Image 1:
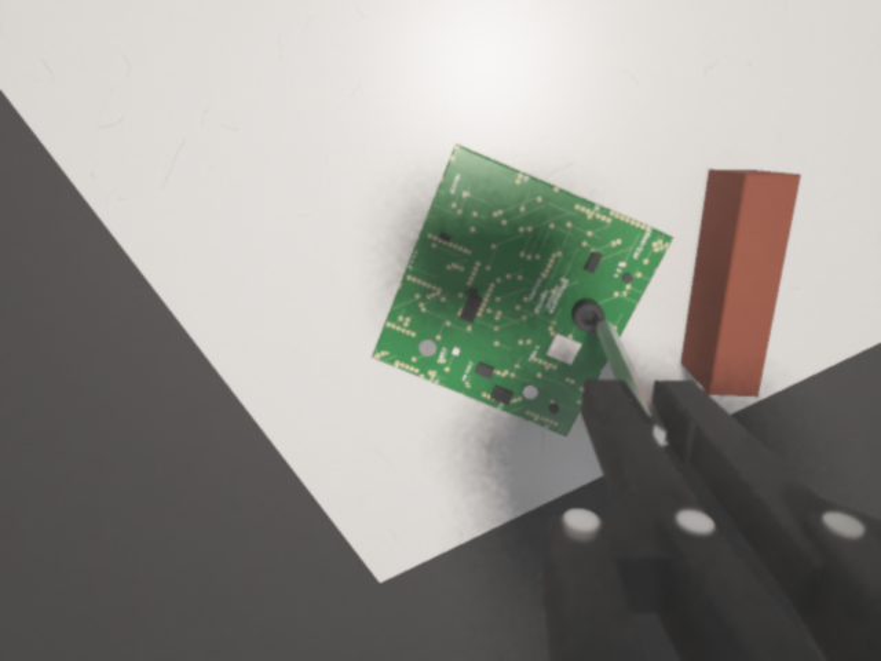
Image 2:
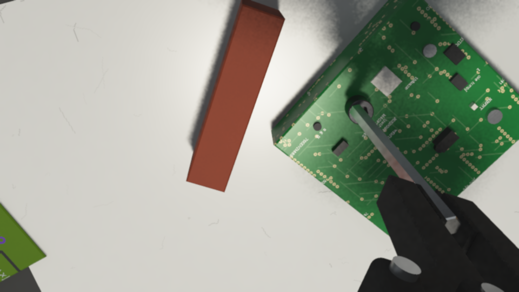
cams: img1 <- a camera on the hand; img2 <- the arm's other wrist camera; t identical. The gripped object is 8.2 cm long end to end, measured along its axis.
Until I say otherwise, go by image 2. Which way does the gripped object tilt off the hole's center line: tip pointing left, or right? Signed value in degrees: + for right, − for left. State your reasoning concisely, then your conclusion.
Tip at (356,110)
50 mm back along its center line: (402,167)
If it were straight, that would be at (393,160)
The difference has a component of 10.3 px right
At about 3.36 px/mm, that's 10.3 / 3.36 = 3.1 mm
Its back end leans asin(3.1 / 50) = 4° that way, so its tip points left
So: -4

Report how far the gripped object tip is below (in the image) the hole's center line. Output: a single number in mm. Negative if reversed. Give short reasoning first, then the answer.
Tip at (356,110), hole at (361,112)
Gap along the axis ≈ 5.6 mm
Pushed straight in, it lands at (353,106)
Its miss has a component of 6.1 px up in the image
Scale that way ≈ 2.41 px/mm
Offset = 6.1 / 2.41 = 2.5 mm
So: -2.5

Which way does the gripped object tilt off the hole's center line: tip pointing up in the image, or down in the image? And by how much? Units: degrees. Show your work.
Tip at (356,110)
50 mm back along its center line: (402,167)
If it were straight, that would be at (393,160)
The difference has a component of 7.5 px down in the image
At about 3.14 px/mm, that's 7.5 / 3.14 = 2.4 mm
Its back end leans asin(2.4 / 50) = 3° that way, so its tip points up in the image
So: up, 3°

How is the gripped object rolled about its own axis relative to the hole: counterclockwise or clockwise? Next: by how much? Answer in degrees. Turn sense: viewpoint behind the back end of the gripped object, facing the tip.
counterclockwise, 22°

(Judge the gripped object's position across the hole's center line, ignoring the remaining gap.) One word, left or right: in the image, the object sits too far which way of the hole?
left

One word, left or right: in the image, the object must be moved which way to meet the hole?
right

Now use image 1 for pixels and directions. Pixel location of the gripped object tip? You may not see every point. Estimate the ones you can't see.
(604,327)

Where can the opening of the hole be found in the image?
(589,318)

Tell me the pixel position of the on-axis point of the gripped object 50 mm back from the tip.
(628,381)

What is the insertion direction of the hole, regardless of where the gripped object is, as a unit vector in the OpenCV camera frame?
[0.07, -0.30, 0.95]

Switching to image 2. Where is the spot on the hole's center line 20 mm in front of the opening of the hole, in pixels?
(373,128)

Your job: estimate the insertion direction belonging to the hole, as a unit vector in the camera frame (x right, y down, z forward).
[-0.03, -0.36, 0.93]

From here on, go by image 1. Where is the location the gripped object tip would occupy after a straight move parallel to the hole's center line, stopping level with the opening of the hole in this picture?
(601,322)

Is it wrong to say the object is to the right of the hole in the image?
No

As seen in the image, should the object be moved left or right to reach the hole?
Left

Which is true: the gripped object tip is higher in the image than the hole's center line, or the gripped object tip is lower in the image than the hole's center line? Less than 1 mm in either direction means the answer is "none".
lower

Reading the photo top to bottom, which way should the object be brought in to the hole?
Toward the top
